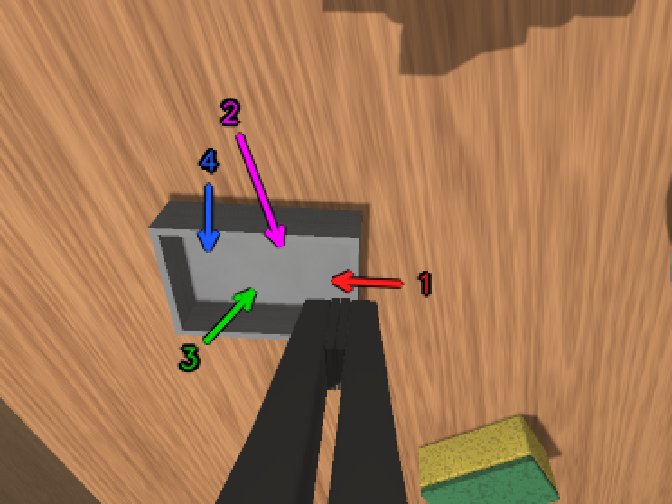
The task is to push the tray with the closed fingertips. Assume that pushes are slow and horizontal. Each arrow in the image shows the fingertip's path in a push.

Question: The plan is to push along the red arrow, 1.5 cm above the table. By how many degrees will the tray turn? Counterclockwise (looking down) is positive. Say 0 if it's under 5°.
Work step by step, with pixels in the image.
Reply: The push goes from (399, 283) to (335, 280).
In the image, it goes mostly left.
The center of mass is at (267, 270). Projected to the push's height, it's at (265, 276).
The push's line passes through the center of mass.
Pushing left, through the center of mass, slides it with almost no turn.
Answer: 0
